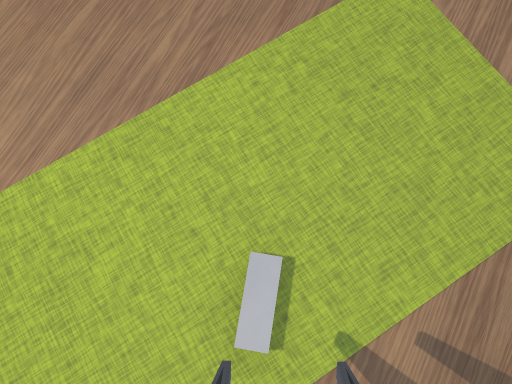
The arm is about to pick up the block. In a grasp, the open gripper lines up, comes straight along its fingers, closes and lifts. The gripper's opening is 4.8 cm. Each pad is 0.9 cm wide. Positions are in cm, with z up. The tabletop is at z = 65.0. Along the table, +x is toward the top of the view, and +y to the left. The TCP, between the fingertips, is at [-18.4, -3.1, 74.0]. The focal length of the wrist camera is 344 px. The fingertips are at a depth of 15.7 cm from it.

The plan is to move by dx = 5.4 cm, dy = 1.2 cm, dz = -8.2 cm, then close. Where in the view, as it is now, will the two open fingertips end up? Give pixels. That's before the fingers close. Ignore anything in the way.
[225, 260] and [291, 260]

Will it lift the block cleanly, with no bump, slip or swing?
Yes

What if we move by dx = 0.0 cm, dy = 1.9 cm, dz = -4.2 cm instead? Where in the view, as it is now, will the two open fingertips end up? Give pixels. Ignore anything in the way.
[205, 350] and [288, 351]

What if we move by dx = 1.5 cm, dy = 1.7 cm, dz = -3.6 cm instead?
[207, 323] and [291, 324]

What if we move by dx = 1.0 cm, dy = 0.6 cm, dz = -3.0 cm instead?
[225, 335] and [313, 335]

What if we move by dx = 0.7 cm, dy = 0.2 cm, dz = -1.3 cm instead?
[228, 347] and [325, 348]
